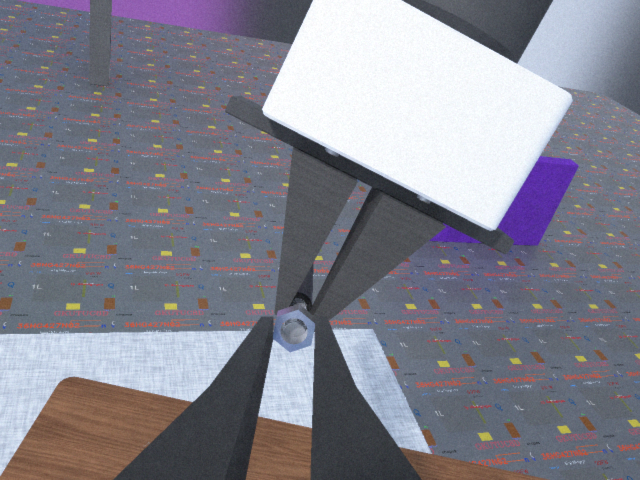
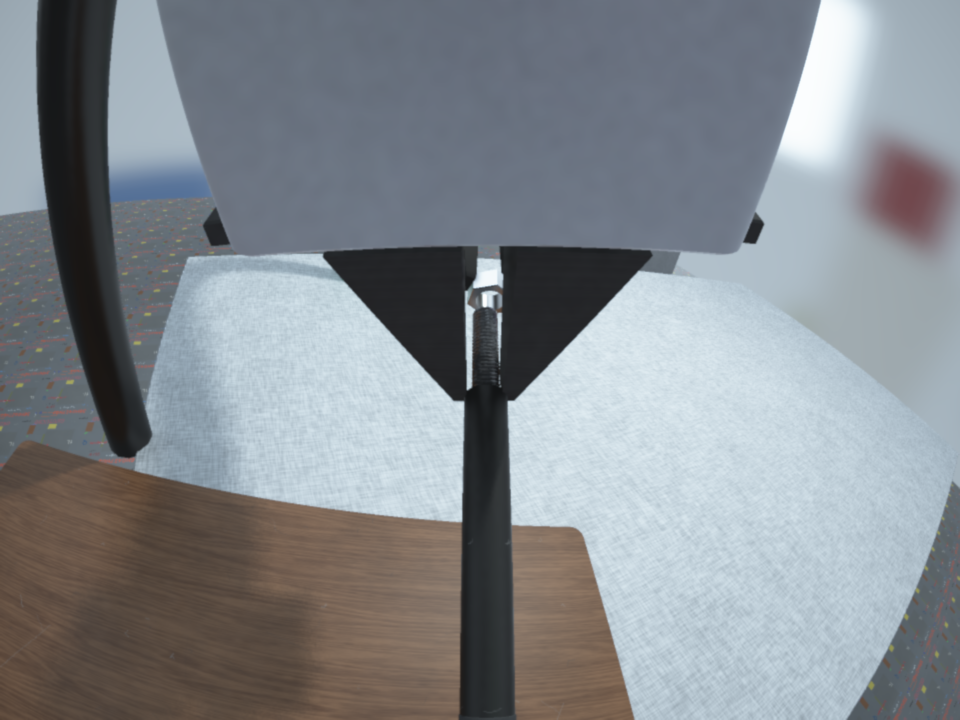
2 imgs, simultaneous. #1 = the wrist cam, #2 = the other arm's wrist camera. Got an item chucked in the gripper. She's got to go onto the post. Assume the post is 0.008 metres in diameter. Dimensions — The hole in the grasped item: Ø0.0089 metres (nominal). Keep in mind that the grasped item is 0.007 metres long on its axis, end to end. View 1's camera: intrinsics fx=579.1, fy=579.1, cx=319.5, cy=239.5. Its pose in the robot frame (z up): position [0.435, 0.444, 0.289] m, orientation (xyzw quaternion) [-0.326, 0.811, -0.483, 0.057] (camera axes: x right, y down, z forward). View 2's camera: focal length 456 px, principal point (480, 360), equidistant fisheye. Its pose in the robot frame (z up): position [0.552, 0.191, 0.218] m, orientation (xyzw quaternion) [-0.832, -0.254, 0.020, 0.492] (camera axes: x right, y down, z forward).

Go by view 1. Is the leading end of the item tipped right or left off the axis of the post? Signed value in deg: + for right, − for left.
0

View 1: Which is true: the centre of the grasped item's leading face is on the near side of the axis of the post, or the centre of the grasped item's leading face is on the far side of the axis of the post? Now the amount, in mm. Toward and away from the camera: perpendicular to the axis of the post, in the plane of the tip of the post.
Near side, 4.0 mm

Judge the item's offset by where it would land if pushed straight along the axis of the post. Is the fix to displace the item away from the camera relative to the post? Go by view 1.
Yes

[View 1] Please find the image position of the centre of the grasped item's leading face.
(294, 324)

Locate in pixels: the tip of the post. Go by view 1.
(294, 333)

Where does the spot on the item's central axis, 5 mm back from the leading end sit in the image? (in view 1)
(294, 329)

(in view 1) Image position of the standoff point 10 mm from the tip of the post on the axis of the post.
(292, 344)

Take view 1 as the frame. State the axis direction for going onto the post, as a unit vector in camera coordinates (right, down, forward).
[-0.01, -0.19, 0.98]

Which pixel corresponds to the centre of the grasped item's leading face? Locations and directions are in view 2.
(489, 301)

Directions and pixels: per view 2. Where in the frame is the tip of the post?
(485, 314)

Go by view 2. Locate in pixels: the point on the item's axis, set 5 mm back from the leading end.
(489, 289)

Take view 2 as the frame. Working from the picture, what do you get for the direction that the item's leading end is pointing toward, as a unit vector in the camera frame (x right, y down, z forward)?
[-0.01, 0.81, -0.59]

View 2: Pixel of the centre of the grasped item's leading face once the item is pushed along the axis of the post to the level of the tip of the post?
(490, 306)

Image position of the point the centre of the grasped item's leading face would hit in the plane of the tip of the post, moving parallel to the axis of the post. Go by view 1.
(295, 322)
